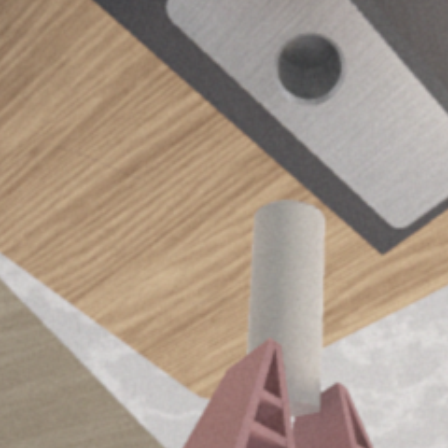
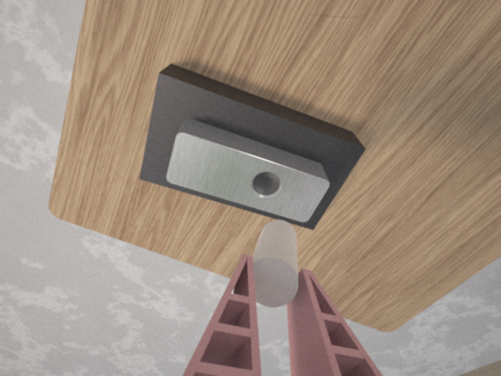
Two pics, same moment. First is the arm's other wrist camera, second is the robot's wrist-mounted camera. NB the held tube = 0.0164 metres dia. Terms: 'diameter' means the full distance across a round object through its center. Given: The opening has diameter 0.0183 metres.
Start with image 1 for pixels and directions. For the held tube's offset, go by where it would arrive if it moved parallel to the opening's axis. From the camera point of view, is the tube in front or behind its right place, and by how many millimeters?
Behind, 6.4 mm
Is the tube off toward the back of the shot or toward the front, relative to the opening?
Toward the back
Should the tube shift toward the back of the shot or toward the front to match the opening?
Toward the front
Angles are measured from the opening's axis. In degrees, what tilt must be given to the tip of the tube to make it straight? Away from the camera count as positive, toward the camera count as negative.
+26°
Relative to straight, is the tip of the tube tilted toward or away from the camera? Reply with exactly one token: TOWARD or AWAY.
TOWARD
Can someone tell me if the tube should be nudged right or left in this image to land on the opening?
It should be nudged right.
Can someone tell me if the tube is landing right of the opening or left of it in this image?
It's landing left of it.
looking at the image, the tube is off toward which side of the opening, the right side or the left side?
the left side
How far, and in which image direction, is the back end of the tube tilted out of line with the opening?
4° to the left
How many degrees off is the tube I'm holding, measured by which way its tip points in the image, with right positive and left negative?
4°
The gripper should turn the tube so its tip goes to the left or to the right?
So the tip goes to the left.
